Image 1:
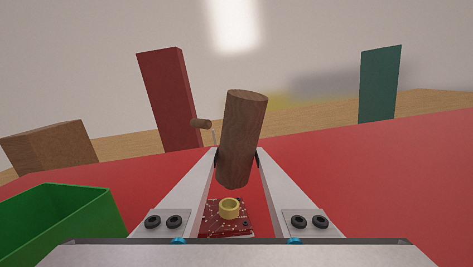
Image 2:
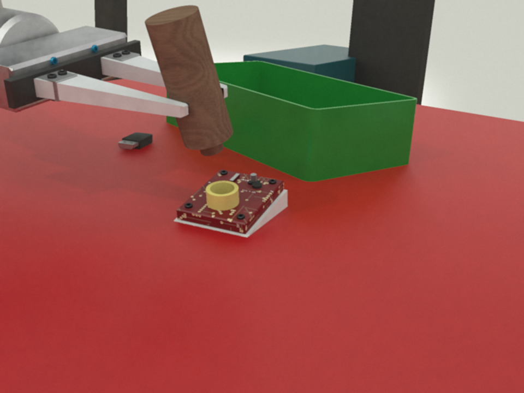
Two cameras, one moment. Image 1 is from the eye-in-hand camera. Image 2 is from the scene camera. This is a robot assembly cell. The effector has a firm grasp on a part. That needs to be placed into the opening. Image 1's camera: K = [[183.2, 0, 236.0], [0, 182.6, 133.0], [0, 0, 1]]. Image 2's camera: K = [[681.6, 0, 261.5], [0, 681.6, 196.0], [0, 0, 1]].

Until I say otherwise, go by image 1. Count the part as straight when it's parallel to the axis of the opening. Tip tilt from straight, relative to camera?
9.3° away from the camera.
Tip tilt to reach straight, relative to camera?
9.3° toward the camera.
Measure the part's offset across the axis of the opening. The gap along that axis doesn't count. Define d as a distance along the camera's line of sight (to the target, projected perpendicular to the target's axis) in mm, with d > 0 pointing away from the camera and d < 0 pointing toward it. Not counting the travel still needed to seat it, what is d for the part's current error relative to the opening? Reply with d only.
-5.3
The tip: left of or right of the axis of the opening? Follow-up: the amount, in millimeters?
Right, 0.4 mm
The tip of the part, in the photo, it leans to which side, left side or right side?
left
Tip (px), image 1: x=230, y=184
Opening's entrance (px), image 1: x=229, y=203
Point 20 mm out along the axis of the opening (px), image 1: x=229, y=185
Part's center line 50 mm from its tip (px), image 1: x=239, y=135
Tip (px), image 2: x=212, y=150
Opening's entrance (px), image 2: x=222, y=188
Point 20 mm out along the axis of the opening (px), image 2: x=220, y=158
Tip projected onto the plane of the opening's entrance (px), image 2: x=214, y=186
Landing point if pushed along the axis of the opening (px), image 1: x=229, y=207
